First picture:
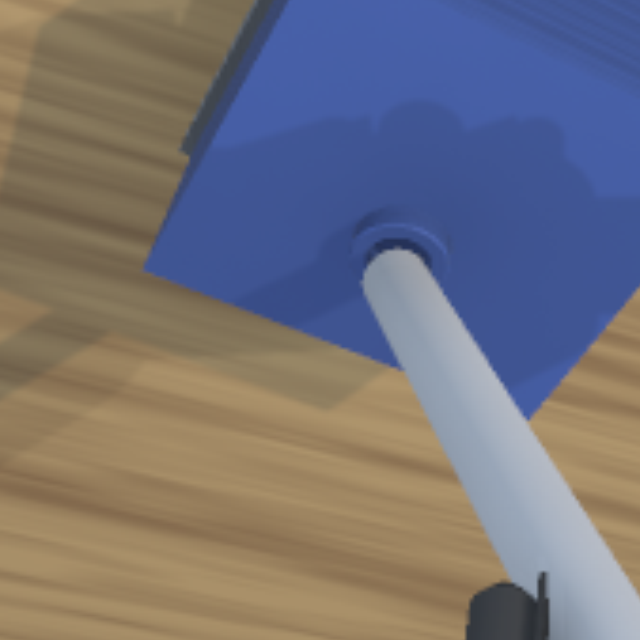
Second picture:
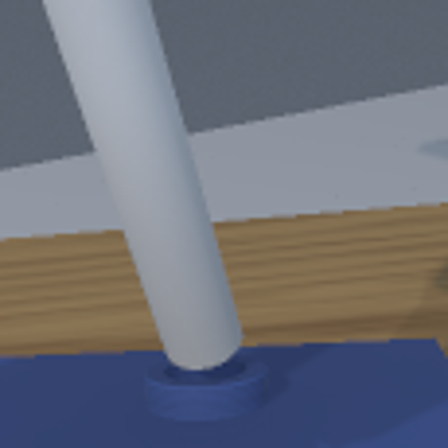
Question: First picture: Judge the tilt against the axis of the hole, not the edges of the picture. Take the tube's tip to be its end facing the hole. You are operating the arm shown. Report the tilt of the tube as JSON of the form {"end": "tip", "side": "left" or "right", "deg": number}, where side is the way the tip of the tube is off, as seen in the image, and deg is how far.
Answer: {"end": "tip", "side": "left", "deg": 17}

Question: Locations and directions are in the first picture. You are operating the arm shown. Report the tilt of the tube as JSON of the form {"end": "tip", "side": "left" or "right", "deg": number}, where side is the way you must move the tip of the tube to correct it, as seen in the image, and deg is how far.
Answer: {"end": "tip", "side": "right", "deg": 17}

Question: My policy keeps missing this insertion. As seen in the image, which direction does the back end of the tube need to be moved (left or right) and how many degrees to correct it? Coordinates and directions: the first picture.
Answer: Left, 17 degrees

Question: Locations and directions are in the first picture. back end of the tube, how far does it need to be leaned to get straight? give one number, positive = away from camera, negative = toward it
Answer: +26°

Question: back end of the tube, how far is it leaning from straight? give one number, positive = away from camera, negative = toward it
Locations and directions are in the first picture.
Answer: -26°
